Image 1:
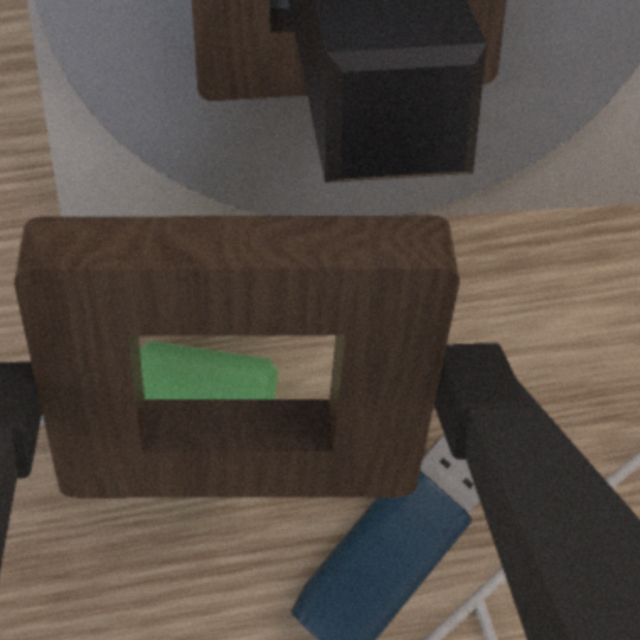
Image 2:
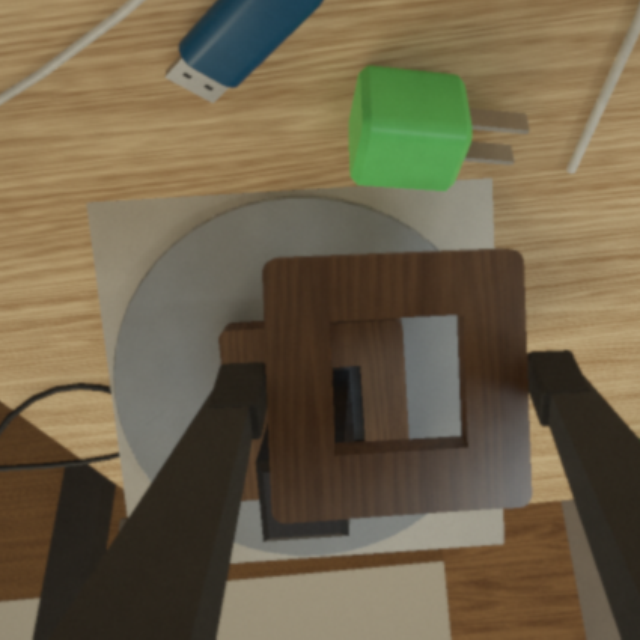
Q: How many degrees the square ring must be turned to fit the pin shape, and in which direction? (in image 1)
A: 2° counterclockwise

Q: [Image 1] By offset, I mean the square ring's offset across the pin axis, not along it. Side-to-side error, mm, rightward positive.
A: -29.5 mm

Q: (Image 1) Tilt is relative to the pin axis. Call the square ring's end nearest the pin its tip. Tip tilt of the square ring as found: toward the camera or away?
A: As found, the tip is tilted 9° toward the camera.

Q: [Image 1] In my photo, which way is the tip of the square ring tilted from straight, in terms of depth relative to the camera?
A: Toward the camera

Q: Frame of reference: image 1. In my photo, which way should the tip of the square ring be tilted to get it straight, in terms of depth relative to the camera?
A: Away from the camera

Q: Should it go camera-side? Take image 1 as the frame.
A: Yes.

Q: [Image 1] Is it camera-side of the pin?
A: No.

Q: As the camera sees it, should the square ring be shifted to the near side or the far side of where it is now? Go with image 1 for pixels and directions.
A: the near side

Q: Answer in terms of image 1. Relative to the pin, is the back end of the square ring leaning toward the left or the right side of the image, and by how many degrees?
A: Toward the left side, 5 degrees

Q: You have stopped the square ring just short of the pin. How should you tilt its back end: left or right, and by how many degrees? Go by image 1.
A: Right, 5°
